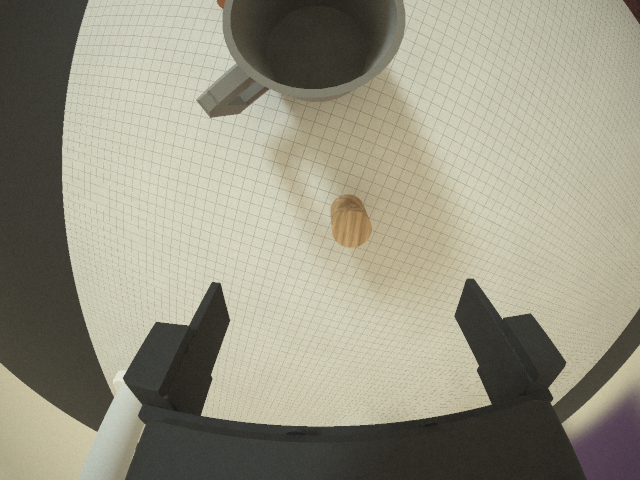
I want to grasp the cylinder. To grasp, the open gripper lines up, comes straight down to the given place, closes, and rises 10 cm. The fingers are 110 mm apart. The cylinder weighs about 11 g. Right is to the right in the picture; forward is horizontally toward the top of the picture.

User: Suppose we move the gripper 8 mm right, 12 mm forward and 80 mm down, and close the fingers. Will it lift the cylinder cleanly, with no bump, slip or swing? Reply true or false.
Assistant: true

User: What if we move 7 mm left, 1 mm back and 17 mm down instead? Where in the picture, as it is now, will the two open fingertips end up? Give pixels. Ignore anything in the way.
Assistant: (223, 281) and (435, 279)

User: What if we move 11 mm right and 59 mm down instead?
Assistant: (268, 243) and (438, 241)

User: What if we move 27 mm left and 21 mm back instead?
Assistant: (187, 328) and (400, 332)

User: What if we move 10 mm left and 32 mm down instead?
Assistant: (225, 265) and (422, 263)
